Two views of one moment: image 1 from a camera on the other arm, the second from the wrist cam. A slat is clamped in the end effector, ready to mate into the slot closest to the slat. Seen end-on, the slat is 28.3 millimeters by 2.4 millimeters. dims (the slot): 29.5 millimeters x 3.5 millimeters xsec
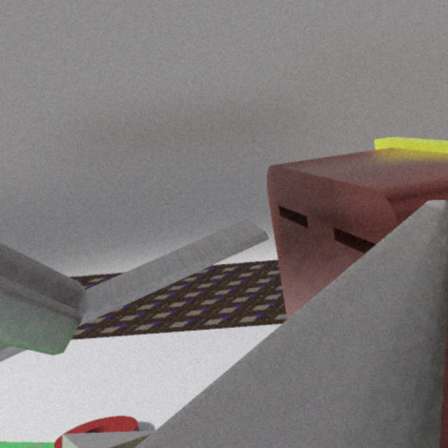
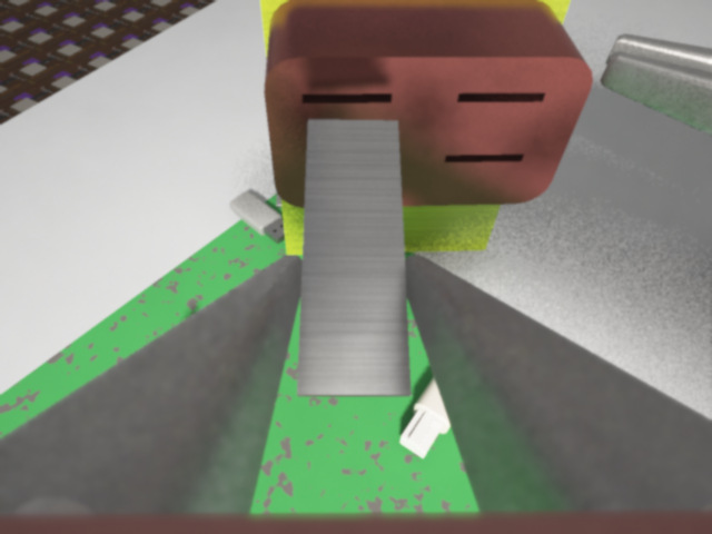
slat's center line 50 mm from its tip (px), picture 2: (353, 265)
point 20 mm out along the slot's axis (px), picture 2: (350, 136)
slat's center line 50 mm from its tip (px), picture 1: (77, 309)
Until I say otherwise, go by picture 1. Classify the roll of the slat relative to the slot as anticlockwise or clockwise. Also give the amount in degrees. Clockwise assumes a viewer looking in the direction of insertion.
anticlockwise, 1°
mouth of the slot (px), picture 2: (347, 98)
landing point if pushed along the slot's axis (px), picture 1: (294, 221)
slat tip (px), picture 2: (353, 122)
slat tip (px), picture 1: (257, 228)
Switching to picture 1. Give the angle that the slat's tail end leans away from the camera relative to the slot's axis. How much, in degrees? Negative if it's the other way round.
5
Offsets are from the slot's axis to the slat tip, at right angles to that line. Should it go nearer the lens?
No
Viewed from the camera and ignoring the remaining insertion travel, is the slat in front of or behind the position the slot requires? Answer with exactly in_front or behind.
in_front
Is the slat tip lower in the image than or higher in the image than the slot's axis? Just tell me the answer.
lower
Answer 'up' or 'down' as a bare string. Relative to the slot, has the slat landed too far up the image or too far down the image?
down
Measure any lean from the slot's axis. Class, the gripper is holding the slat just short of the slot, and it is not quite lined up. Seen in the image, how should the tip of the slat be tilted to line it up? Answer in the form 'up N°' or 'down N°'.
down 14°
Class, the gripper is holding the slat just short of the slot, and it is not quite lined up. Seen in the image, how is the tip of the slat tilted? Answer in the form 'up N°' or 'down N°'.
up 14°
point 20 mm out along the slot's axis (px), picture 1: (223, 229)
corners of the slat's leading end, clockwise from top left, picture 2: (308, 118), (398, 120), (397, 125), (308, 123)
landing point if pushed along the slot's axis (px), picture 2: (351, 102)
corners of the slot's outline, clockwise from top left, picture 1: (278, 205), (306, 216), (308, 228), (280, 216)
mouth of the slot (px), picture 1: (292, 216)
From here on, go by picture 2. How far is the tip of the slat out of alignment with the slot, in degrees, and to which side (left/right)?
4 degrees, right
